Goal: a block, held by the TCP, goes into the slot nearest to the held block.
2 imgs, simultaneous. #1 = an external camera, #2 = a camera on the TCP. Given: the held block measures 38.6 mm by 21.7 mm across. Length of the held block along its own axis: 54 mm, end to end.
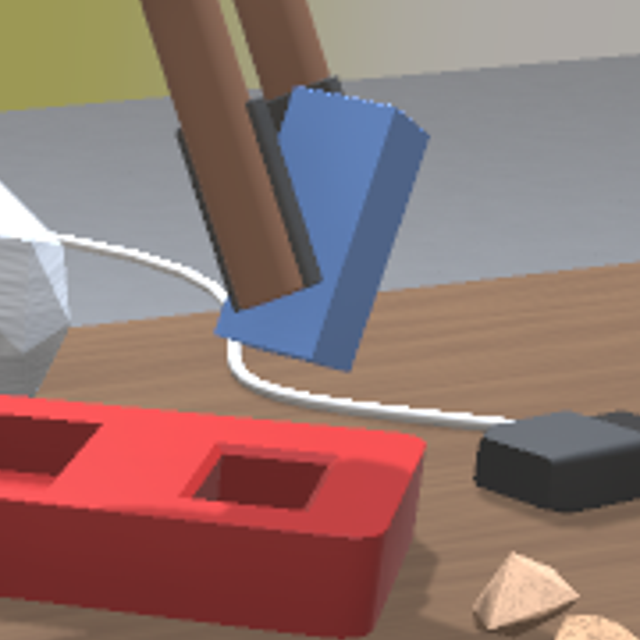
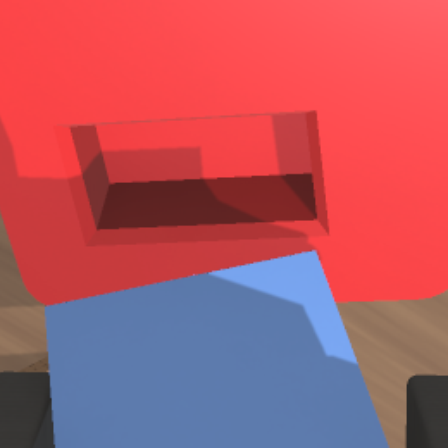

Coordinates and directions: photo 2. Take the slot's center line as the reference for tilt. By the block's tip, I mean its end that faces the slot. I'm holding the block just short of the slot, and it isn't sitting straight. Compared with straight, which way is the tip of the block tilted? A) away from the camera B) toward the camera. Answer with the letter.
B

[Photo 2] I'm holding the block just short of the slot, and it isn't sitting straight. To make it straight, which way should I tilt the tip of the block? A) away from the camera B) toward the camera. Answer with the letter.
A

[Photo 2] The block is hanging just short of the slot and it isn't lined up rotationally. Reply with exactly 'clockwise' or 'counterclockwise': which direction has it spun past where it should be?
clockwise

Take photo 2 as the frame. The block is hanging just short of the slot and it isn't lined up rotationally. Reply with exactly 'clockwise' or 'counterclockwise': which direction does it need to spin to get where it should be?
counterclockwise

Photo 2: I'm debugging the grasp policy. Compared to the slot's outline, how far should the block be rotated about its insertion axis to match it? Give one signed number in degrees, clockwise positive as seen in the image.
-8°

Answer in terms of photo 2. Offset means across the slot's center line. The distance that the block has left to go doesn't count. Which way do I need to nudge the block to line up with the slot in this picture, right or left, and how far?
Left, 2 mm

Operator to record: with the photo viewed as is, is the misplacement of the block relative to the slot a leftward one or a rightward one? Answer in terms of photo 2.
Rightward

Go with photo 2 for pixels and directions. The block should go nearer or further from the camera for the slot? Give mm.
Nearer, 1 mm.

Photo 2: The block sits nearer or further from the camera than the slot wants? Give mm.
Further, 1 mm.

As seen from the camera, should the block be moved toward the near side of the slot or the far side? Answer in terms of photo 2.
near

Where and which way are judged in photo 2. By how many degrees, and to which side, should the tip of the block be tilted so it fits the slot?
19° to the right

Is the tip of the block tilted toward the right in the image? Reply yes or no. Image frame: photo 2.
no

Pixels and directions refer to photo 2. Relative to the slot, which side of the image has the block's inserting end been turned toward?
Left
